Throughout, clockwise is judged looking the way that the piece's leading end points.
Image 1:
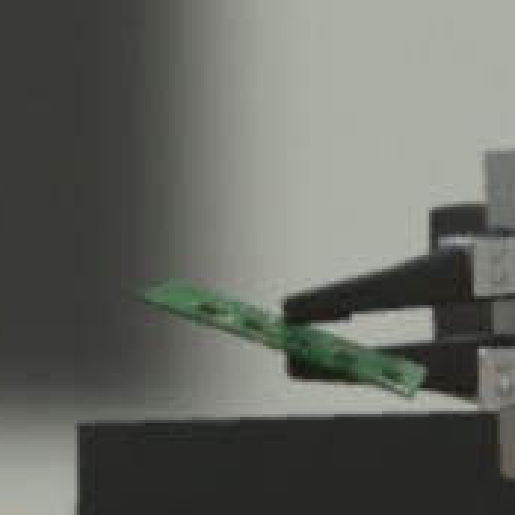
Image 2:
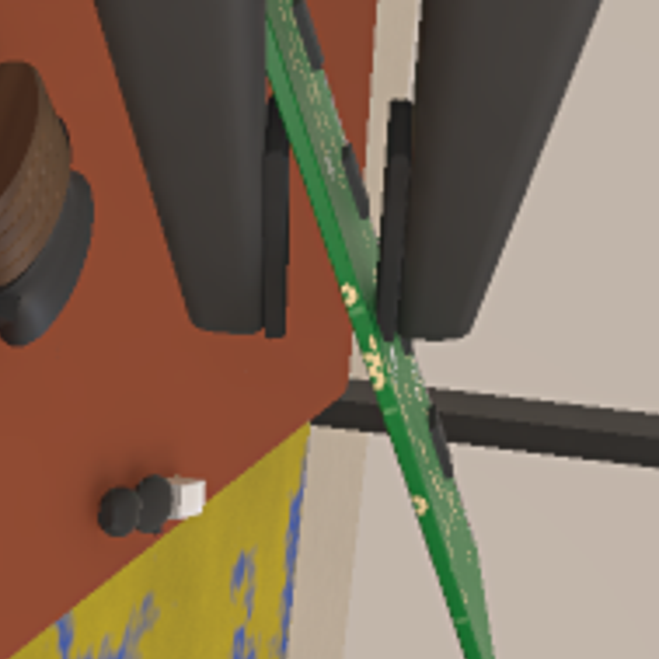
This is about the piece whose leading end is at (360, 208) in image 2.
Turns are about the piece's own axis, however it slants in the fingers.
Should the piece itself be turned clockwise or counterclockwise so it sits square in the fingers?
Clockwise
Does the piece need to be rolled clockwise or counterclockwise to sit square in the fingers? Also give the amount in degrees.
22° clockwise
